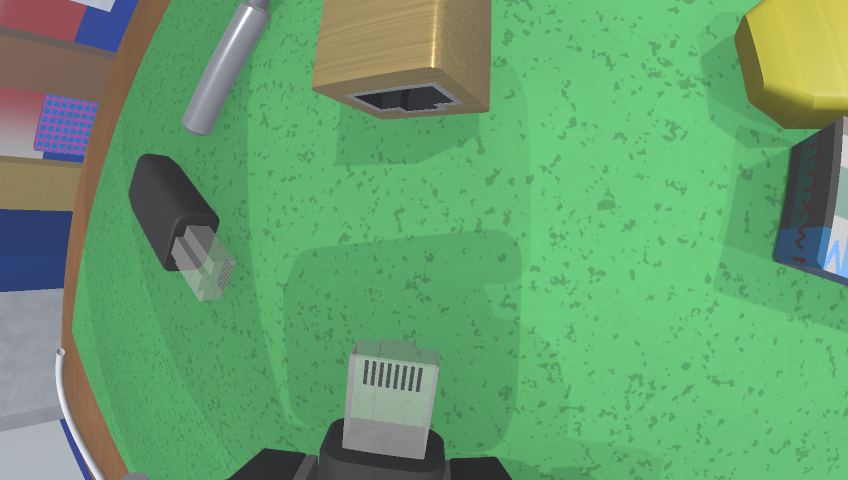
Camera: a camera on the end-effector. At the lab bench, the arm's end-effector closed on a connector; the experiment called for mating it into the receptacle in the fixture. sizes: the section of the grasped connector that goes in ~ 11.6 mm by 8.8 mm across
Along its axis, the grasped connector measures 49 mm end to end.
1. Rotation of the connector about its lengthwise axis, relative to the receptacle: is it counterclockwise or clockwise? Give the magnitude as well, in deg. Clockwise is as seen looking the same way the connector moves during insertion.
27° clockwise

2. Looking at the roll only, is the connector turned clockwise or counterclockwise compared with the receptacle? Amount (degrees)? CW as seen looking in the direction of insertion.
27° clockwise

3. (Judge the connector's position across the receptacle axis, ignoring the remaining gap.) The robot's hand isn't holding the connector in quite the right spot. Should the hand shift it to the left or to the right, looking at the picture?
It should shift it to the left.

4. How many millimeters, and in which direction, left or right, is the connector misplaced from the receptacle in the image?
1.0 mm, right

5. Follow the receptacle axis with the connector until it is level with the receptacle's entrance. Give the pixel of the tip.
[411, 97]

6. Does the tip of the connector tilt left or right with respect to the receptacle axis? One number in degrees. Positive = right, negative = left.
4

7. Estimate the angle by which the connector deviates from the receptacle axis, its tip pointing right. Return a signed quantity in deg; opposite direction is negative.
4

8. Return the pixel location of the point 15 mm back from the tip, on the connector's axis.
[384, 443]

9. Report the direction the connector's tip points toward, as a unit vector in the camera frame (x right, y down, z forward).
[0.13, -0.99, -0.08]

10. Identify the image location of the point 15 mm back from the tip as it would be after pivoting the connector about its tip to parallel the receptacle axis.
[392, 446]

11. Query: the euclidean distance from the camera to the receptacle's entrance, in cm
5.7 cm

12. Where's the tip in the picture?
[396, 351]

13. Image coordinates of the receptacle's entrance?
[404, 98]

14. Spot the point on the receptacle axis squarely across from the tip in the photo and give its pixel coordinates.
[389, 350]

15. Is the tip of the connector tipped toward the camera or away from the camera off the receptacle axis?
toward
